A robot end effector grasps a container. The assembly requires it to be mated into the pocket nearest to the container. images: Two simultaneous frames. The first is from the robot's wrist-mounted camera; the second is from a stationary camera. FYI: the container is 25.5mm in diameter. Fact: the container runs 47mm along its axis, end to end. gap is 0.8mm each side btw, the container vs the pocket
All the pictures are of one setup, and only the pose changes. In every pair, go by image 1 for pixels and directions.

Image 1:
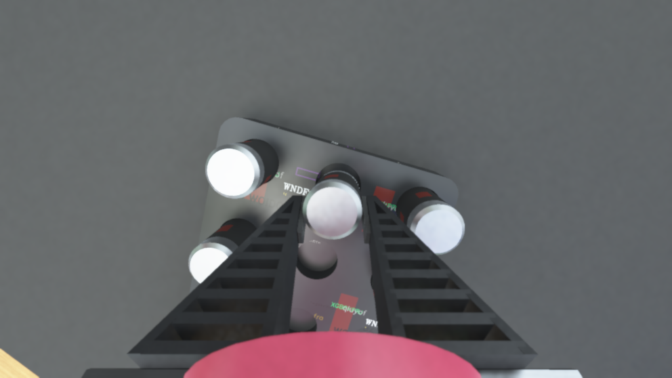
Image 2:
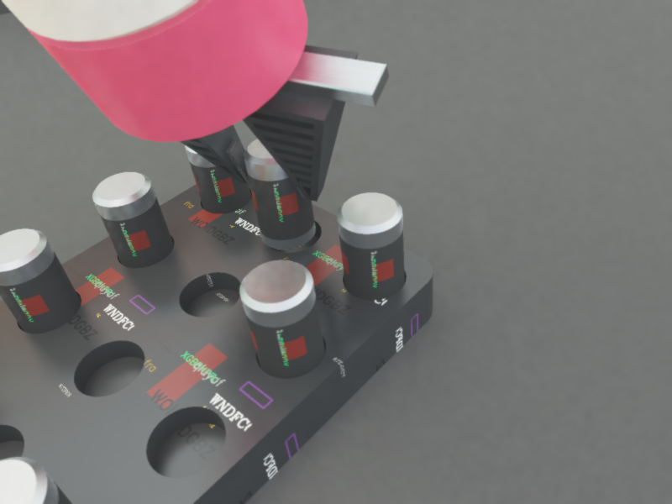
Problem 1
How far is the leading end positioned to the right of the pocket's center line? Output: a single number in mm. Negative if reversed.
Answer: -0.1
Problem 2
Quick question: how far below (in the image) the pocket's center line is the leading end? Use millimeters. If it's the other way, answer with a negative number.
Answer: 3.3
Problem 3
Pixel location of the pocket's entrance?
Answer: (338, 185)
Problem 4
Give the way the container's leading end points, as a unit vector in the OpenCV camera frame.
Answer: [0.06, -0.17, 0.98]

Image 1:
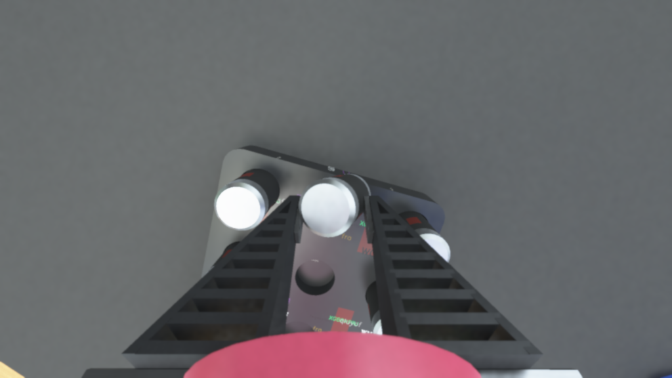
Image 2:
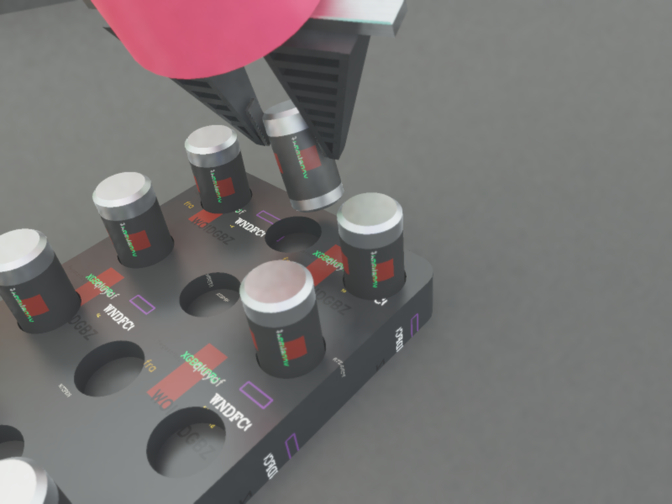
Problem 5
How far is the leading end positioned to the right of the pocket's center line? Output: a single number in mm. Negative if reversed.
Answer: 9.6
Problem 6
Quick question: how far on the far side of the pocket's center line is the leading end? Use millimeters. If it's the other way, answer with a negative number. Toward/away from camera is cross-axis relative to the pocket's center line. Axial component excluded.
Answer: -12.6
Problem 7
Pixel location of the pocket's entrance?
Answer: (335, 210)
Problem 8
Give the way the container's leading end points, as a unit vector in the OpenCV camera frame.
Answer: [0.27, -0.10, 0.96]

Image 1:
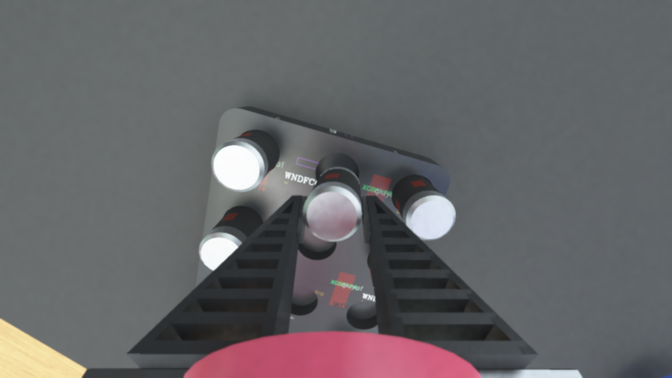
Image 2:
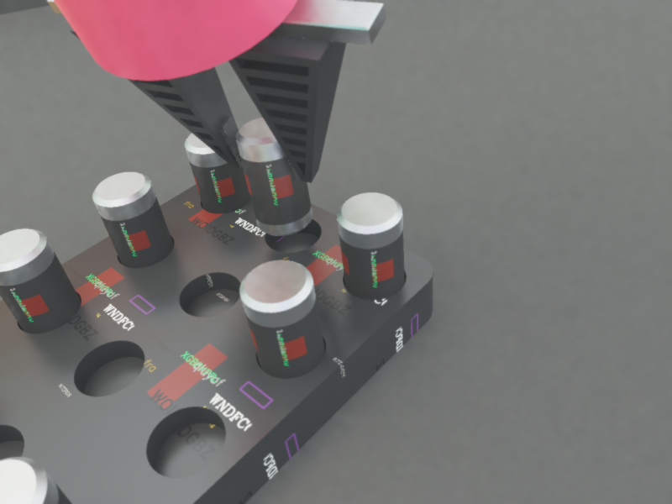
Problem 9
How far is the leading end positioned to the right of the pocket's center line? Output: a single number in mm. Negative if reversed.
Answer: 0.6
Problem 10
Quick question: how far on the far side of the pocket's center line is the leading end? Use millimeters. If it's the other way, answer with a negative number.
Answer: 5.0
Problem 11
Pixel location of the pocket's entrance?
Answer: (337, 174)
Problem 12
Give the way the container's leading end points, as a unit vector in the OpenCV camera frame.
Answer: [0.07, -0.26, 0.96]
